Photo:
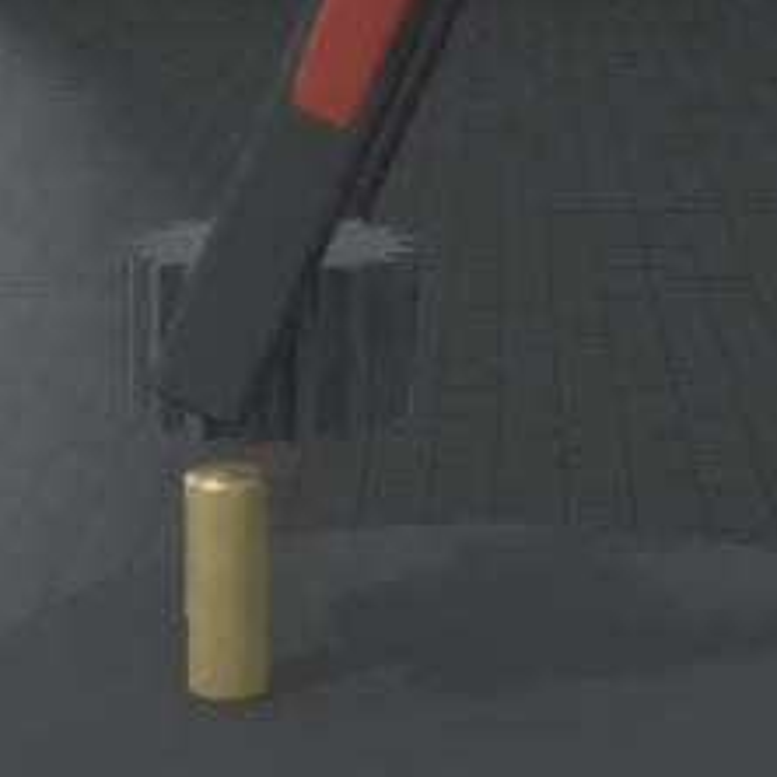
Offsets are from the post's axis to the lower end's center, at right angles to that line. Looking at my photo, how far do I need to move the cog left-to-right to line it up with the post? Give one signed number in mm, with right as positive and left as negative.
-3.7 mm
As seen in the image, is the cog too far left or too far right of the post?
Too far right
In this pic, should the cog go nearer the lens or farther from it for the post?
Nearer
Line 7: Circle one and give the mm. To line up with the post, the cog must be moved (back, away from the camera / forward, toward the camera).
Forward, toward the camera, 6.1 mm
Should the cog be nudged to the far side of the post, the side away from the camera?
No
